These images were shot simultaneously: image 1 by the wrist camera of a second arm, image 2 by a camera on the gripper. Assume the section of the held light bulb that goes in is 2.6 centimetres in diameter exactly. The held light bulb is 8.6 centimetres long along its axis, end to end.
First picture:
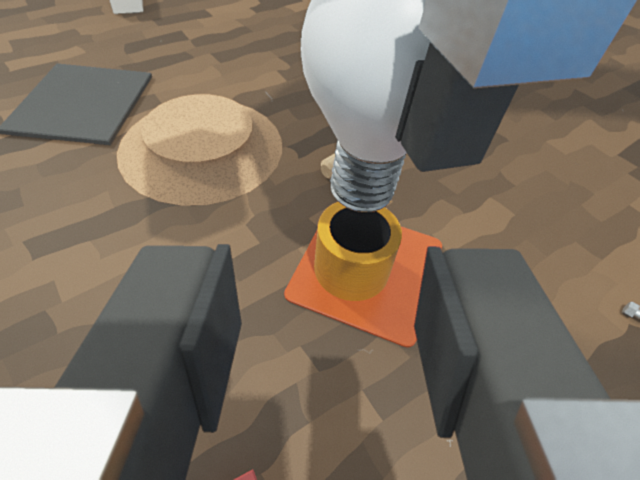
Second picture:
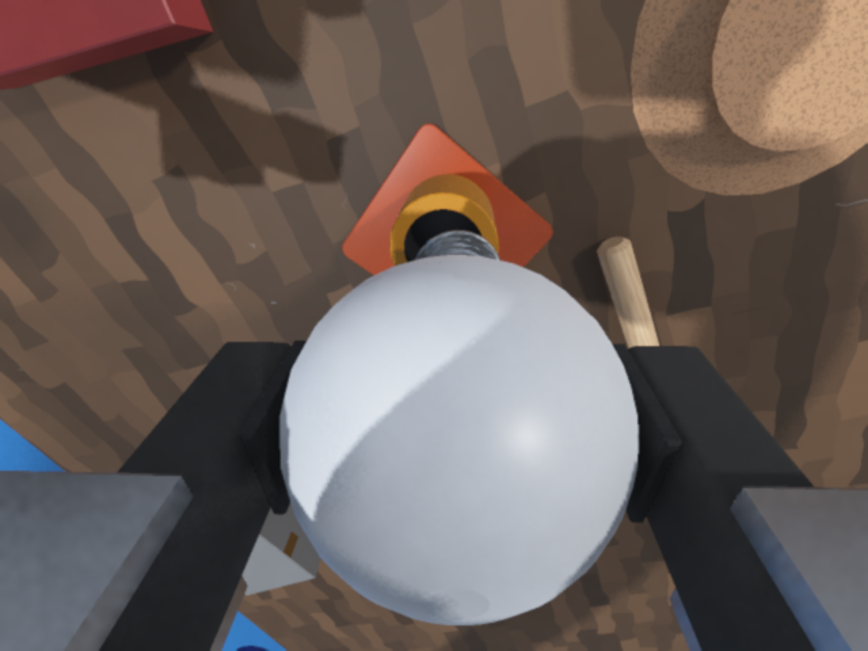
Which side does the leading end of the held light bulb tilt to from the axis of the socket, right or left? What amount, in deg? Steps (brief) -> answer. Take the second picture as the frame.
Leading end at x=457, y=270
50 mm back along its center line: x=456, y=386
If it were straight, that would be at x=452, y=379
The difference has a component of 5.1 px right
At about 5.38 px/mm, that's 5.1 / 5.38 = 0.9 mm
Its rear end leans asin(0.9 / 50) = 1° that way, so its leading end points left
Answer: Left, 1°
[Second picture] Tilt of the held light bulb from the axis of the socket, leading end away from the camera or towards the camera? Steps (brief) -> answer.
If it were straight, the held light bulb would be seen about 23° from end-on
It's seen about 25° from end-on
Its rear end leans 25 - 23 = 2° away from the camera, so its leading end points towards the camera
Answer: Towards
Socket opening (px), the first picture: x=360, y=228
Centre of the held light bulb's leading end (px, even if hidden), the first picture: x=361, y=190
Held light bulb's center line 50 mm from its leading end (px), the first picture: x=387, y=75
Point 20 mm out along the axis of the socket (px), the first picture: x=367, y=196
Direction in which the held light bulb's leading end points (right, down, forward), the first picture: [-0.08, 0.65, 0.76]
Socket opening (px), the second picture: x=443, y=249
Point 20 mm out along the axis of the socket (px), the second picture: x=440, y=274
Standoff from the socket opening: 18.1 mm
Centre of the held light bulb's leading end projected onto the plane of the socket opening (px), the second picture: x=458, y=248
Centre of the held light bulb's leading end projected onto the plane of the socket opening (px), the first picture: x=355, y=220
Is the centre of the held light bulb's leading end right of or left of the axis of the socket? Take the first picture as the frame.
Left
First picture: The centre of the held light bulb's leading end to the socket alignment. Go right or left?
Right
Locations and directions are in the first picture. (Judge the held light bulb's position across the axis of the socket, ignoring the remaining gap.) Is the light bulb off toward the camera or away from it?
away
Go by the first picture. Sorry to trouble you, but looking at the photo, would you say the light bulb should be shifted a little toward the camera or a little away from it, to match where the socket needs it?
toward
